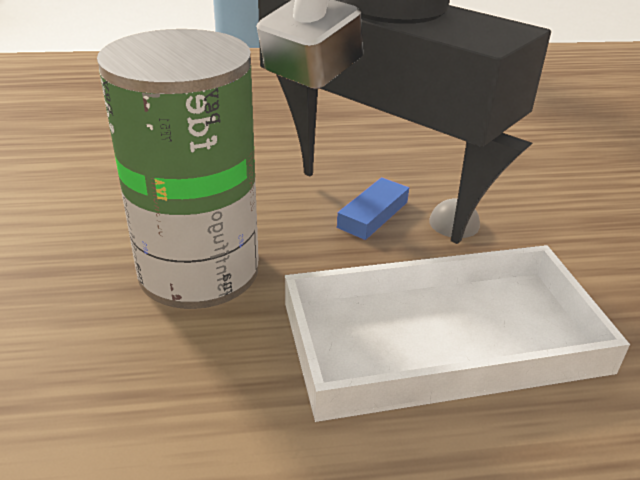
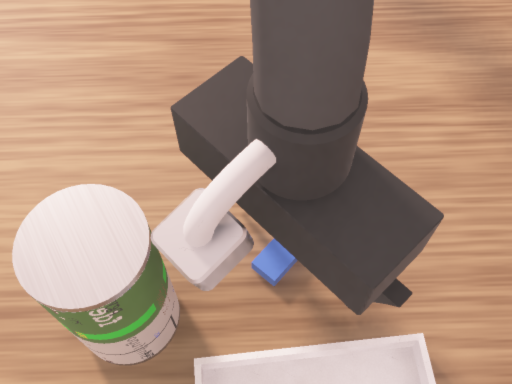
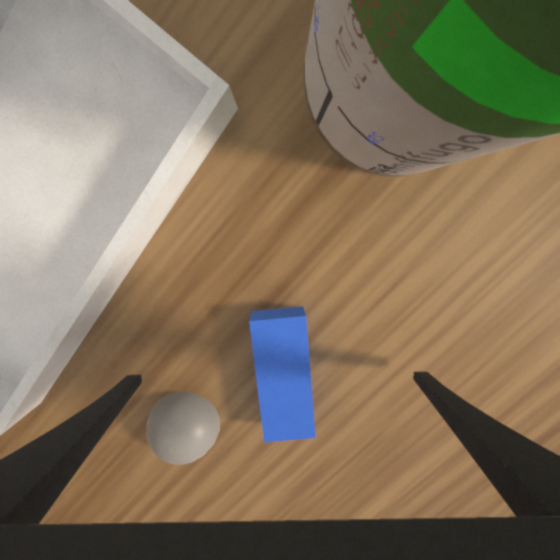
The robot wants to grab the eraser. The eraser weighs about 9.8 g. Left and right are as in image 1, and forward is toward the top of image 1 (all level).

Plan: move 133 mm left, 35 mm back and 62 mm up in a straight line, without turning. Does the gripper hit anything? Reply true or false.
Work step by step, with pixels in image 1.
Path of the gripper's tip: (376, 205) to (134, 135)
Height above the table: 8 mm to 70 mm
After 6 mm, the body of the gripper hits the can at (250, 52).
Answer: true
